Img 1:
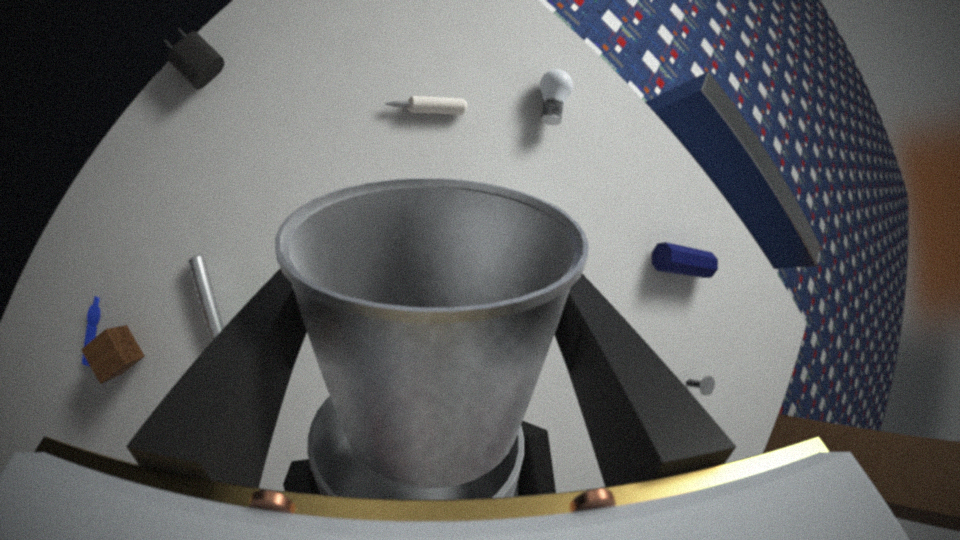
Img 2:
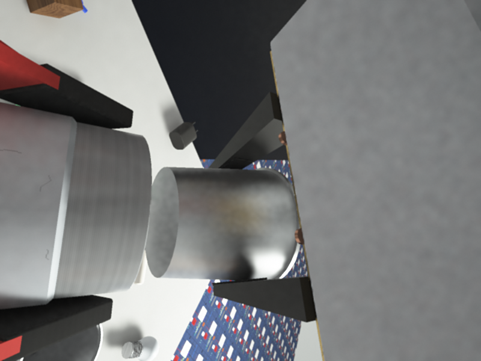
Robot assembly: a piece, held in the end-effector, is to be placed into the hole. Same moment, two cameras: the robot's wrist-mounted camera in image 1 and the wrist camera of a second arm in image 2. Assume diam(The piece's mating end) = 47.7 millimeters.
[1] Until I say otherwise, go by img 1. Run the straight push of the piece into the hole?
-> Yes. It's lined up and straight, so push it straight in.

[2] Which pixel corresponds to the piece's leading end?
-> (430, 415)

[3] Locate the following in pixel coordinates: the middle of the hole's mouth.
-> (415, 433)

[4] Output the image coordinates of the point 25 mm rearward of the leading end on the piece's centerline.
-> (430, 345)

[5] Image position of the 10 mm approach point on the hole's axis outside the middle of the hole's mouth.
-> (413, 411)

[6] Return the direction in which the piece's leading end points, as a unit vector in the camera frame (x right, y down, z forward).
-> [-0.07, 0.87, 0.48]

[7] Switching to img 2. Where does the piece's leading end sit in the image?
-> (159, 220)

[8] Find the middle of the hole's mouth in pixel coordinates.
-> (129, 210)

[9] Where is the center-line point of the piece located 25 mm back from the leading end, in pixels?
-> (210, 222)

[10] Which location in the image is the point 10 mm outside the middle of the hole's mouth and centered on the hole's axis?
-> (153, 211)

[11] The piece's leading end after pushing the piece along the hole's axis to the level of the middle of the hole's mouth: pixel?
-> (130, 219)

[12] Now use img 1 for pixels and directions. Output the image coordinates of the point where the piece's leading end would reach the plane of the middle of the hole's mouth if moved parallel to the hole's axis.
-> (431, 441)

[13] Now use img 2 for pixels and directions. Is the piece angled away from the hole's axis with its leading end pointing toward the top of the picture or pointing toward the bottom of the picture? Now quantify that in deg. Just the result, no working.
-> 0 degrees

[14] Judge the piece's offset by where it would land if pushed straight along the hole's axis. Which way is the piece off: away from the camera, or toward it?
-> toward

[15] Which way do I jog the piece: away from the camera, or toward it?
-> away
